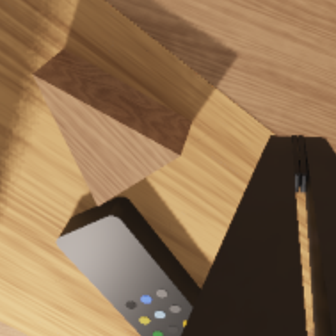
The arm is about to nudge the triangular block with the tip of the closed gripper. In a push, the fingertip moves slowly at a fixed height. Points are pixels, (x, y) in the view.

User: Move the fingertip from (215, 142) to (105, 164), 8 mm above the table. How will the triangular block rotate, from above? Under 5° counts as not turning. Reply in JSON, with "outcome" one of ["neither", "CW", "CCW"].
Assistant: {"outcome": "CW"}
